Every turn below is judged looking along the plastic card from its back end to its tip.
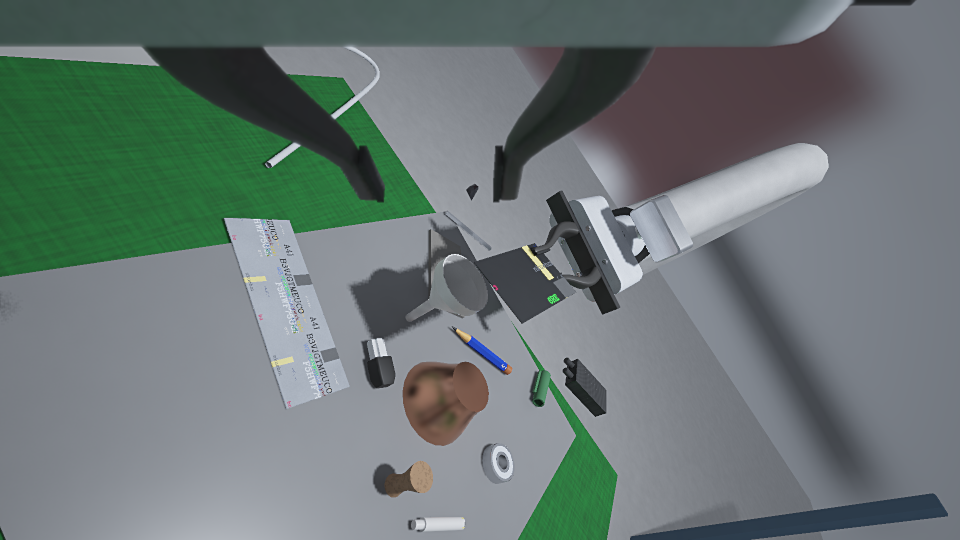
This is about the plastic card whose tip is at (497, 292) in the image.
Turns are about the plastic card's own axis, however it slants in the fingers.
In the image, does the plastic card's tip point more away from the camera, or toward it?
Toward
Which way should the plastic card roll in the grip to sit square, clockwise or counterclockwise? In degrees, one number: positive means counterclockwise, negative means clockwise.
15
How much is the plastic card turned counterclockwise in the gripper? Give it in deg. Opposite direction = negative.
-15
